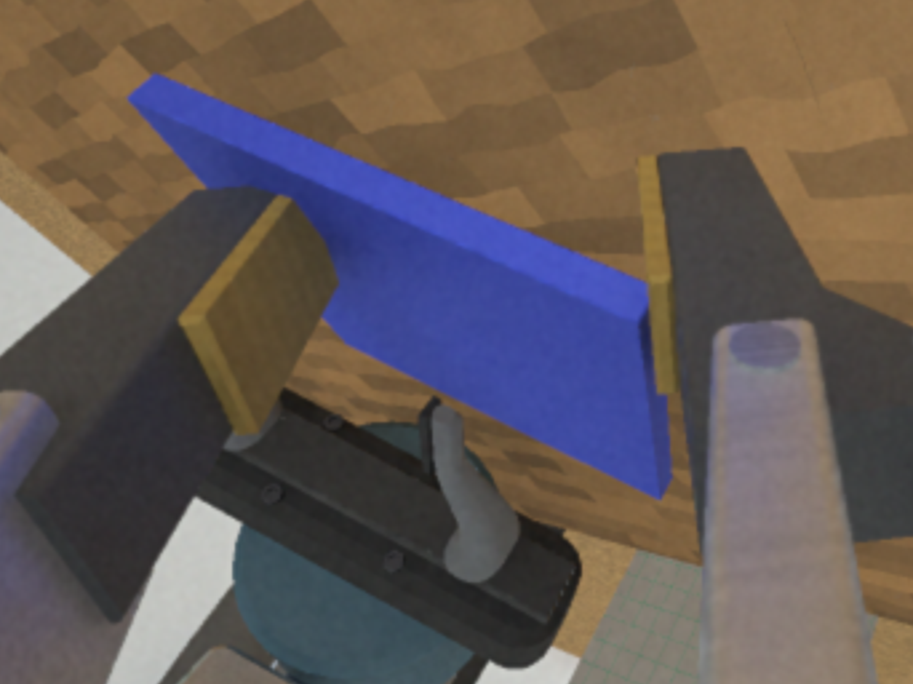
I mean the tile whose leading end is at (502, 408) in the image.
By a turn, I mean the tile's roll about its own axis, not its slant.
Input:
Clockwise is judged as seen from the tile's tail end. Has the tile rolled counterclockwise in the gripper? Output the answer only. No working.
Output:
No

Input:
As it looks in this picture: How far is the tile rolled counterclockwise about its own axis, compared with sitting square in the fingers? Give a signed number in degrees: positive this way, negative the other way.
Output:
-31.7

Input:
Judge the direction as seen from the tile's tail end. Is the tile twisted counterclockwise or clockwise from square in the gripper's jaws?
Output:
Clockwise
